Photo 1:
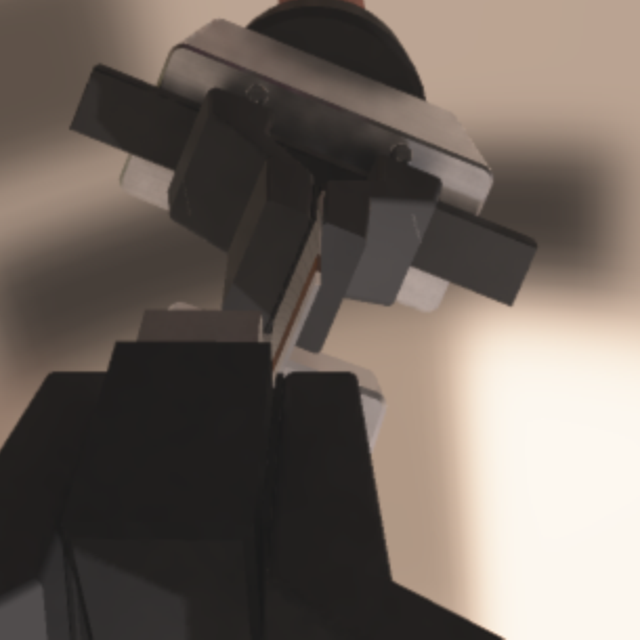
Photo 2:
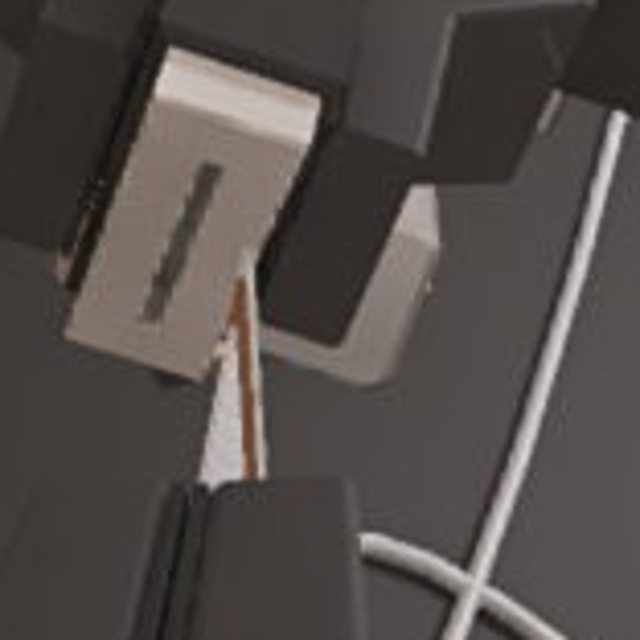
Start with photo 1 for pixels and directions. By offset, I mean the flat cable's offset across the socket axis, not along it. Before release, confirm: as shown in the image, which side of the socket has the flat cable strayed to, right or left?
Right
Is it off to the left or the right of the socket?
right
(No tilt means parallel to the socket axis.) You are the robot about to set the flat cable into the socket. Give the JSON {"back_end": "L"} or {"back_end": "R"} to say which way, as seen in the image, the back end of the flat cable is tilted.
{"back_end": "R"}
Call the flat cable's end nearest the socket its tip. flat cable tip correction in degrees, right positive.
2.2
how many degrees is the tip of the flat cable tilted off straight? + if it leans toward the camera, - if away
+21.9°
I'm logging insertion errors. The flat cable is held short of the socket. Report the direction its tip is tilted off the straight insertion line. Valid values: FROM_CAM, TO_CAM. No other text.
TO_CAM
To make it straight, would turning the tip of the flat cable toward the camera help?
No
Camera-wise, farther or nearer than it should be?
Farther
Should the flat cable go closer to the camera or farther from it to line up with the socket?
Closer
